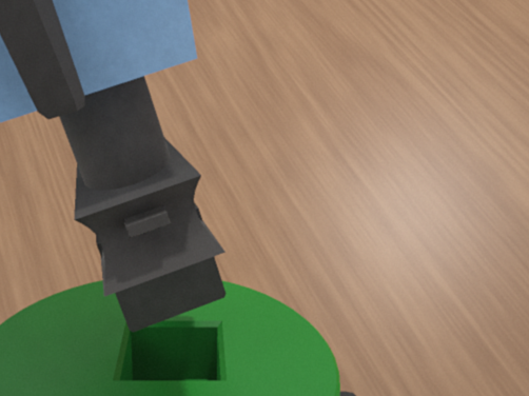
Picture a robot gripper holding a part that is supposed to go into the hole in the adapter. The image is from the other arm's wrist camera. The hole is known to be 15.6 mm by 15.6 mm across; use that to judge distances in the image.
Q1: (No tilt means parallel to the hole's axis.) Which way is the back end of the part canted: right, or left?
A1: It's canted left.
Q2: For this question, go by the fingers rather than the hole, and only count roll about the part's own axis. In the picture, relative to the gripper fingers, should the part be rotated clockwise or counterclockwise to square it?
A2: It should be rotated clockwise.
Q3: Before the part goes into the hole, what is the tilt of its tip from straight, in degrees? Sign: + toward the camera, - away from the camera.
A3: +2°
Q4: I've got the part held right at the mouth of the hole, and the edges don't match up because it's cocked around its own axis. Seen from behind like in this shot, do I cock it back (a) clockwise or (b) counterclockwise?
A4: a
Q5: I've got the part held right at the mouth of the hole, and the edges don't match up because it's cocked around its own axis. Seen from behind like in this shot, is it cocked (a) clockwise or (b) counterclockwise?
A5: b
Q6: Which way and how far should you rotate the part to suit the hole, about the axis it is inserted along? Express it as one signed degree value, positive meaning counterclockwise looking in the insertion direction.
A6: -12°
